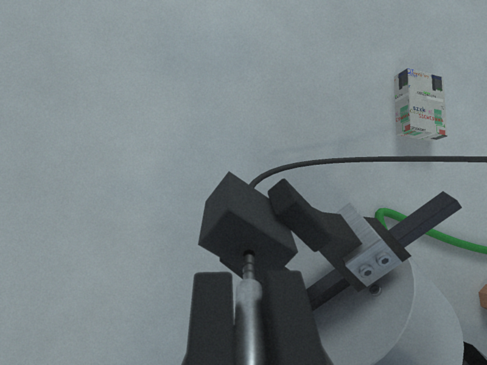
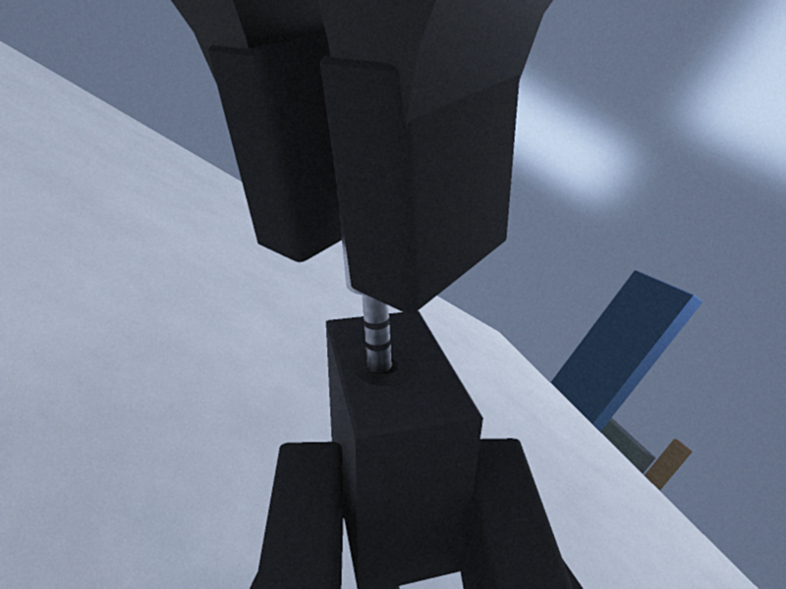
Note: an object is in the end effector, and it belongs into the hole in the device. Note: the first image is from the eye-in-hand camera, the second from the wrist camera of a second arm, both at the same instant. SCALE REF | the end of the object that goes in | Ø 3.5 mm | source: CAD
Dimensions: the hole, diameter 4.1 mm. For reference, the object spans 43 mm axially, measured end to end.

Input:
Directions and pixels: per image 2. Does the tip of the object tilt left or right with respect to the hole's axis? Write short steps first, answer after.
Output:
Tip at (379, 368)
10 mm back along its center line: (375, 308)
If it were straight, that would be at (380, 309)
The difference has a component of 4.5 px left
At about 7.27 px/mm, that's 4.5 / 7.27 = 0.6 mm
Its rear end leans asin(0.6 / 10) = 3° that way, so its tip points right
Final answer: right
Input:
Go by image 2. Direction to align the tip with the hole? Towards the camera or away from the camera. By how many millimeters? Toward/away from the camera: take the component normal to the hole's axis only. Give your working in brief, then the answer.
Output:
Image 2: tip at (379, 368), hole at (385, 366)
Image 1: tip at (248, 257), hole at (248, 254)
Let g be the gap along the axis, d the offset away from image 2's camera, and s the offset to the right in image 2
s ≈ -0.8 mm
In image 2 it looks -0.4 mm out along the axis: 0.81 g + 0.59 d = -0.4
In image 1 it looks 1.1 mm out along the axis: 0.59 g - 0.66 d - 0.46 s = 1.1
Solving: g = 0.2 mm, d = -0.9 mm
Final answer: away, 0.9 mm
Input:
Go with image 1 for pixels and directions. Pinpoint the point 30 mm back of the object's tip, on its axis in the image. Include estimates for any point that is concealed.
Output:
(249, 337)
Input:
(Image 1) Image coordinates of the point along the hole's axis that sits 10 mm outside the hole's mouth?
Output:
(250, 274)
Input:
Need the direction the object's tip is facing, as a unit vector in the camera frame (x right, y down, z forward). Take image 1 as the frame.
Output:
[0.02, -0.42, 0.91]
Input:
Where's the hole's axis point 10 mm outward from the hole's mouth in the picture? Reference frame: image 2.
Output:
(386, 307)
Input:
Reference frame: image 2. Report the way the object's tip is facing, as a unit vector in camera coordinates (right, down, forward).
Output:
[0.04, 0.89, 0.46]
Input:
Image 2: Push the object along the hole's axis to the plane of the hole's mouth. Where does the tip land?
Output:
(379, 369)
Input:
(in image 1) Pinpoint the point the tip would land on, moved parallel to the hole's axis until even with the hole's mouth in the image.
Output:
(248, 257)
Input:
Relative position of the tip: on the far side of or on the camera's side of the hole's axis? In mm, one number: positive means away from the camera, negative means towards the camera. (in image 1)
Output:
+1.2
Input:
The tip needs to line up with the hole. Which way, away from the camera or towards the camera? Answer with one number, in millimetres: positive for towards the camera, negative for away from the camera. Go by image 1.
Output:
+1.2
